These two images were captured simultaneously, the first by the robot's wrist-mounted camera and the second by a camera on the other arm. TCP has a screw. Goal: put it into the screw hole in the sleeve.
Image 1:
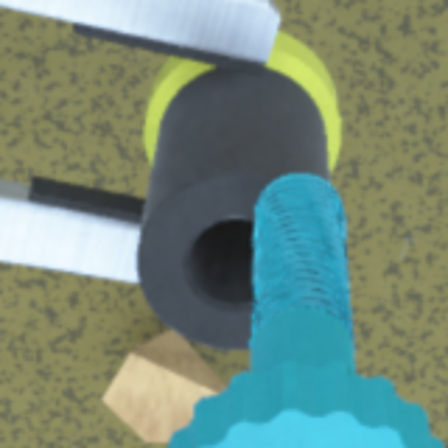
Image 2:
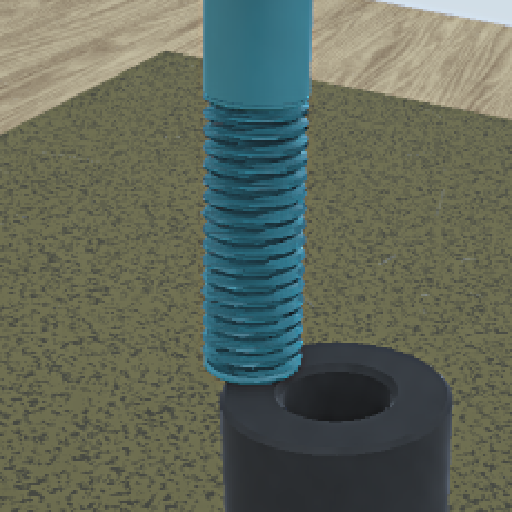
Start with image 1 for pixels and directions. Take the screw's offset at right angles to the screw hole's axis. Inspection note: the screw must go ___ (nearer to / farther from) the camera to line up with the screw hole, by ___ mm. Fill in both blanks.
Farther from, 5.5 mm

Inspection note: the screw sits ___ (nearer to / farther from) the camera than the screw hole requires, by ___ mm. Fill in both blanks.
Nearer to, 5.5 mm

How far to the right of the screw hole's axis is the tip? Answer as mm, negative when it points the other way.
5.6

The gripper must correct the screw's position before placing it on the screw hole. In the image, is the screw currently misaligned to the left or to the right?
To the right

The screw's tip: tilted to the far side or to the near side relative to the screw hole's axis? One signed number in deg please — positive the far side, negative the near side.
-3

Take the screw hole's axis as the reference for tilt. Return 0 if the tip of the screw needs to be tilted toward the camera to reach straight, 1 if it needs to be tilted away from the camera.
1
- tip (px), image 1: [299, 210]
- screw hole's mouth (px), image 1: [236, 264]
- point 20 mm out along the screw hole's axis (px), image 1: [230, 387]
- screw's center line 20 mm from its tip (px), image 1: [302, 337]
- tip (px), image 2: [252, 364]
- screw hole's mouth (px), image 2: [336, 390]
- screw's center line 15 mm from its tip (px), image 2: [255, 185]
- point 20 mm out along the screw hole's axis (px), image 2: [336, 141]
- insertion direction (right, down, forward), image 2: [-0.02, 0.92, 0.39]
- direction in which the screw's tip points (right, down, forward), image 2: [-0.06, 0.92, 0.38]
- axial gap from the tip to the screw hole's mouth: 0.3 mm
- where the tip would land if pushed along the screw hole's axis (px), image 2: [252, 367]
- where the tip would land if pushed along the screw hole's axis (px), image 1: [299, 209]

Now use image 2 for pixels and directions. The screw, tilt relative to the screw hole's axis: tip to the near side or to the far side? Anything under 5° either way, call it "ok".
ok

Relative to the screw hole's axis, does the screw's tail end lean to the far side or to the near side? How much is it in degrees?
0°

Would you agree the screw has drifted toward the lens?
No

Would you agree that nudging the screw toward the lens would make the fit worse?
No
